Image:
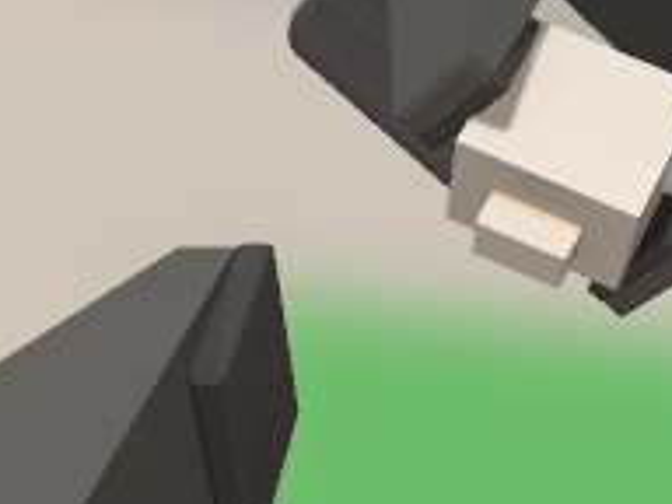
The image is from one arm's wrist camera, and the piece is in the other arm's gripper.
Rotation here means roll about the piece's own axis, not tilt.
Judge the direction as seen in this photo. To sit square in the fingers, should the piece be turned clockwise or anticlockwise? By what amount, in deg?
30° clockwise
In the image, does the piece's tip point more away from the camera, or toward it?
toward
